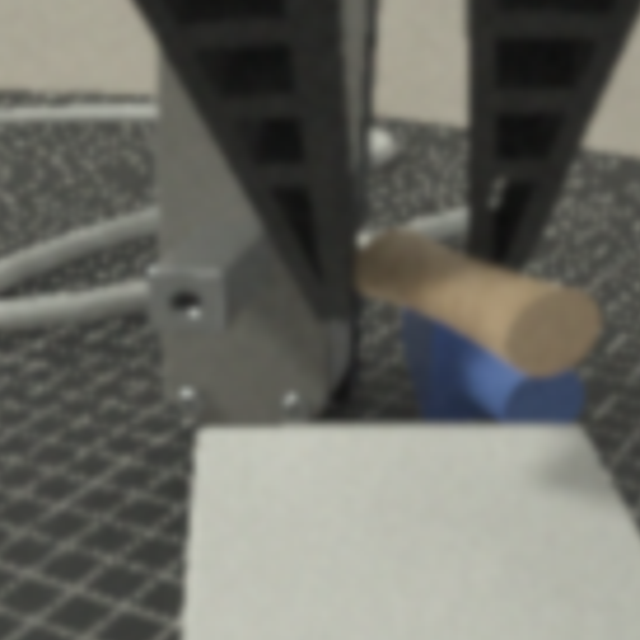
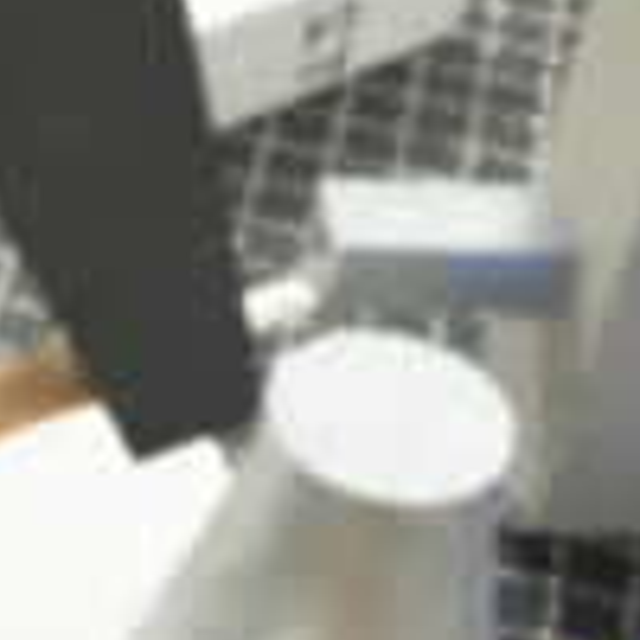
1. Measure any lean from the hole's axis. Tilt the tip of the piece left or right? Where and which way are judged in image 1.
Right
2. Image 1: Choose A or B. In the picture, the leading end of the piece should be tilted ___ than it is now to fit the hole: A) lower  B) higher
B
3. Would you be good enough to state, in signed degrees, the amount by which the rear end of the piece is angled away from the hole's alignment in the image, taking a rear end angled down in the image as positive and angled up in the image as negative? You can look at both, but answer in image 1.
-4°
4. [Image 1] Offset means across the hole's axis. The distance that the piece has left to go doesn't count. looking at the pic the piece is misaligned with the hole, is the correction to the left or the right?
to the left
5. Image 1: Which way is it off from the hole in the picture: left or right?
Right
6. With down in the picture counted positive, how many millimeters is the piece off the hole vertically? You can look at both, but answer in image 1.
-10.4 mm
